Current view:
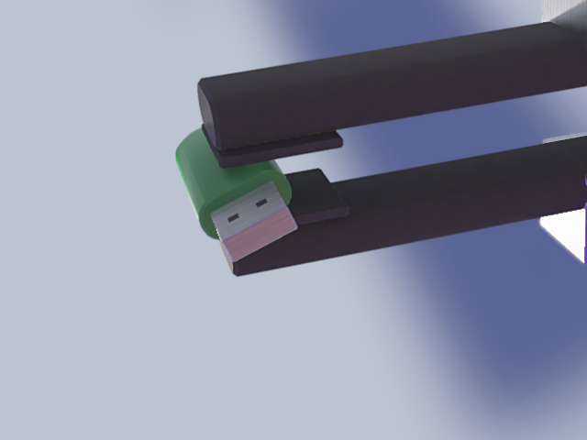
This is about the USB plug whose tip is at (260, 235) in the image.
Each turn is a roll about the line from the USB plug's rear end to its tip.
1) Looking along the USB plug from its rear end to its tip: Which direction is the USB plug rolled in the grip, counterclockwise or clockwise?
Clockwise
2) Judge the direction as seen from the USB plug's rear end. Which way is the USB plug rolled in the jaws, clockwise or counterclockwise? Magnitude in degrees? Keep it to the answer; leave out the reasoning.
Clockwise, 19 degrees
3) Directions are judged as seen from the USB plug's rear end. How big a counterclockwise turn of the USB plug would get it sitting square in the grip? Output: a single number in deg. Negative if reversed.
19
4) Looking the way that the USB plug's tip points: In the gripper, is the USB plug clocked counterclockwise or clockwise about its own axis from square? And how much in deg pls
Clockwise, 19 degrees
